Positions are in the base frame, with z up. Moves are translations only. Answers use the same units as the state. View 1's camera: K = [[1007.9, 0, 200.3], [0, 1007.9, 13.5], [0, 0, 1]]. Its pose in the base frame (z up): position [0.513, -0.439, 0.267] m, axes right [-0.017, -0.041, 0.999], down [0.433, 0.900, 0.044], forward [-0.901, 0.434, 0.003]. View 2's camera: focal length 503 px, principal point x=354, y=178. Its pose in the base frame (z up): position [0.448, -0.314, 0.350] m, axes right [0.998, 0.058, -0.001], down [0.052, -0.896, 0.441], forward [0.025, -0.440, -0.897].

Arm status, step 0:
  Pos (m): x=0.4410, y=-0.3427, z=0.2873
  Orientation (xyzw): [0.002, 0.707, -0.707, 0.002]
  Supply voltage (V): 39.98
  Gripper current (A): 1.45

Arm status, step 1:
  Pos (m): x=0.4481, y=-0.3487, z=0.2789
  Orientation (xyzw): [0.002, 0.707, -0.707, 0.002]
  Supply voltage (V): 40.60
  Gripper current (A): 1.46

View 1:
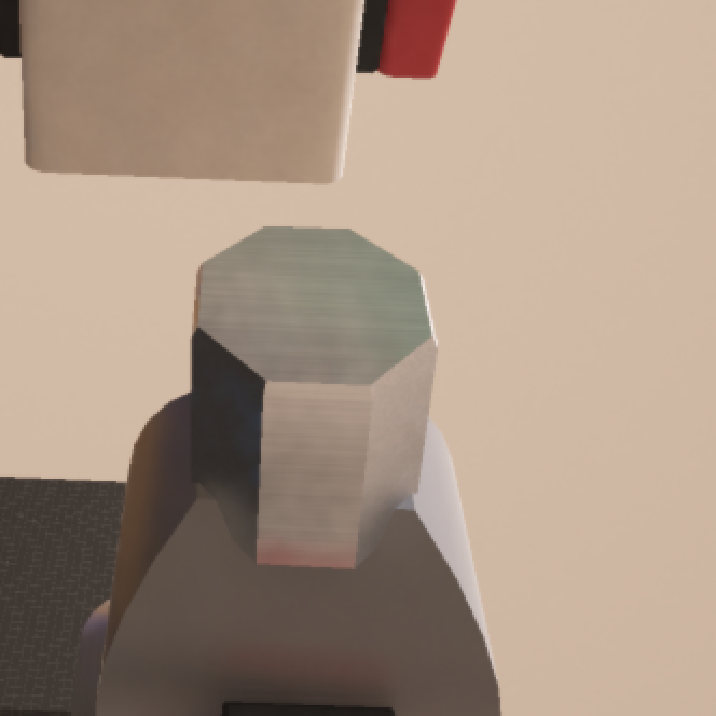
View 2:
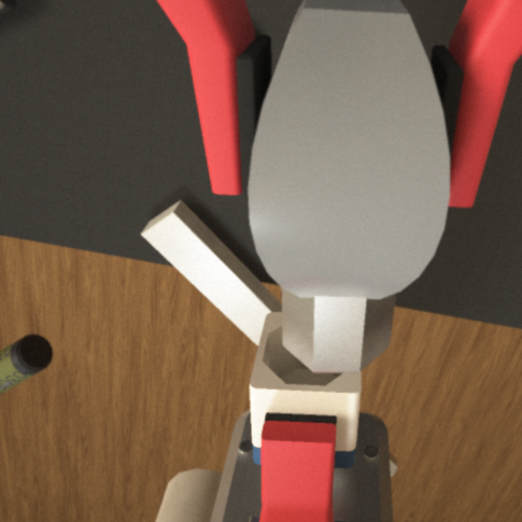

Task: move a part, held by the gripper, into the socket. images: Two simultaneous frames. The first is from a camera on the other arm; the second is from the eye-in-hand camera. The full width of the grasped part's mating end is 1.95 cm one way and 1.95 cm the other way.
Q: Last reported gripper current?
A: 1.46 A

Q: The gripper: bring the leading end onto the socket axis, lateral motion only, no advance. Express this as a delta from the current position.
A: x=-0.0056, y=0.0000, z=-0.0111
